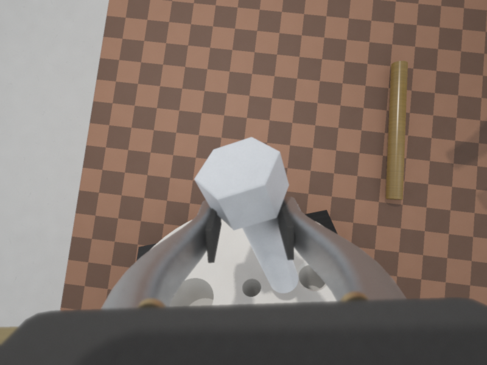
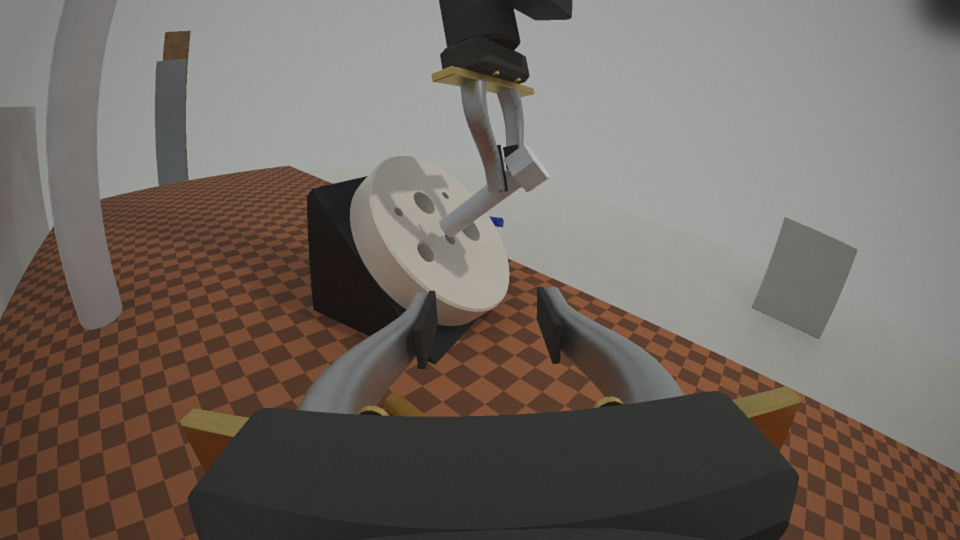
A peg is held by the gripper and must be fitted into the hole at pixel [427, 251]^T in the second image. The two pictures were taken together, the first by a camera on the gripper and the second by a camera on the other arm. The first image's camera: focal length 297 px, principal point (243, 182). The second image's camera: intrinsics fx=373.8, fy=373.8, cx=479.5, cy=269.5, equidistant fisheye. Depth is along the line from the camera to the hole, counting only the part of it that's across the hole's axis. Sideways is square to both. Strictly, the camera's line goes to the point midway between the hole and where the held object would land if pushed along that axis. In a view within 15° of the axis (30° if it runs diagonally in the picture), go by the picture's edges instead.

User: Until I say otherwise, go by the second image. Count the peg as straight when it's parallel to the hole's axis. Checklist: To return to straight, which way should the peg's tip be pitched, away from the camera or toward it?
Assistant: The tip should be pitched 8° away from the camera.

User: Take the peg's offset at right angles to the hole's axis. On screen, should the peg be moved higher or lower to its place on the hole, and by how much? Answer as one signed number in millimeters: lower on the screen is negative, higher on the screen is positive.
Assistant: -4.4 mm

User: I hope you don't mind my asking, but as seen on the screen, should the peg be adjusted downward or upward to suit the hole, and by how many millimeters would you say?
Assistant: Downward, 4.4 mm

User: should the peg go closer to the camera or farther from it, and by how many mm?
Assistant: closer to the camera, 19.6 mm

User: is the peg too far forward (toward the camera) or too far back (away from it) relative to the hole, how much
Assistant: too far back, 19.6 mm
